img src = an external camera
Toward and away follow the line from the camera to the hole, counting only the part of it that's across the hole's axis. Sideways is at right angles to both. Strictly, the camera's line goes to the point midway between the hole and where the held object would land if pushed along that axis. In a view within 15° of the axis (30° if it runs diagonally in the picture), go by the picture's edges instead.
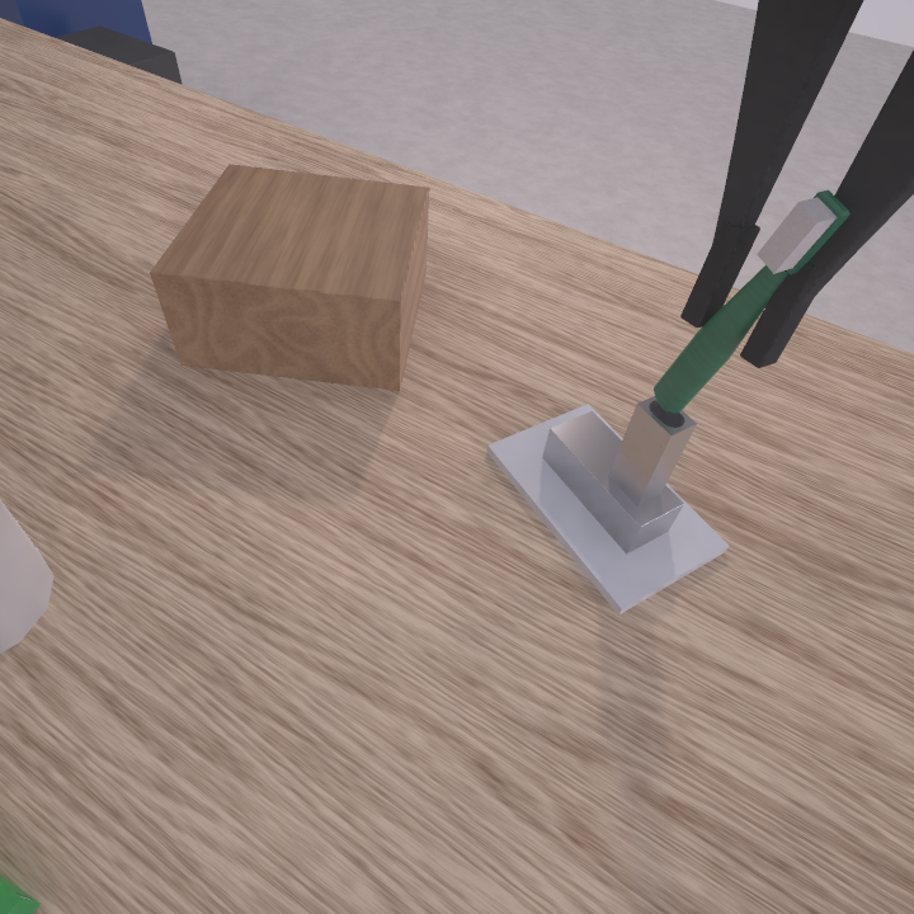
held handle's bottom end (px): (664, 402)
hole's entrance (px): (666, 413)
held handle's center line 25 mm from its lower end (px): (692, 369)
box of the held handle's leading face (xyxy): [655, 393, 673, 411]
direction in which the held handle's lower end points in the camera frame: [-0.19, 0.48, 0.86]
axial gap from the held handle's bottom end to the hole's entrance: 2 mm
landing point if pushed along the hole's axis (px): (662, 406)
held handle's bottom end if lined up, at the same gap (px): (668, 409)
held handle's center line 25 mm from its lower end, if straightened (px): (683, 360)
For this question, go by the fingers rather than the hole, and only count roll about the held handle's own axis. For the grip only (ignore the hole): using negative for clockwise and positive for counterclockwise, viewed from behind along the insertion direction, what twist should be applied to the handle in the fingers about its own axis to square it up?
5.0°
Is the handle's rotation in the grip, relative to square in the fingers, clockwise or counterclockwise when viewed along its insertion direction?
Clockwise
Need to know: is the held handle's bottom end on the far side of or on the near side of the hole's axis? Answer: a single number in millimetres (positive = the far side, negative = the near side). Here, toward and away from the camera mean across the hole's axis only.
4
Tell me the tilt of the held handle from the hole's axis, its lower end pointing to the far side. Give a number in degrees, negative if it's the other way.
7.1
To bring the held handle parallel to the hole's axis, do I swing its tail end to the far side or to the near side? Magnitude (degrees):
7.1 degrees to the far side
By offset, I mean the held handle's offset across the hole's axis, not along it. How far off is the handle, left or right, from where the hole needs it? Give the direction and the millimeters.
3 mm left
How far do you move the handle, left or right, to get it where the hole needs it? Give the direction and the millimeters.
3 mm right
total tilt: 13.5 degrees
